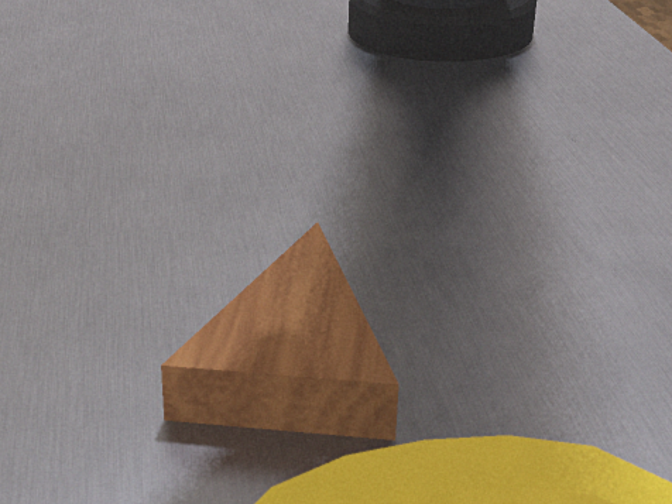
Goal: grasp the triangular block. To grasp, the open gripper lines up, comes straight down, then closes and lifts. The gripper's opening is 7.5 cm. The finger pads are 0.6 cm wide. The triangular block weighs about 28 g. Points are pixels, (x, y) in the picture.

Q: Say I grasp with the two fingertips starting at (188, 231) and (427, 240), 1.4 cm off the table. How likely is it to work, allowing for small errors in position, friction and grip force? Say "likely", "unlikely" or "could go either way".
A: likely
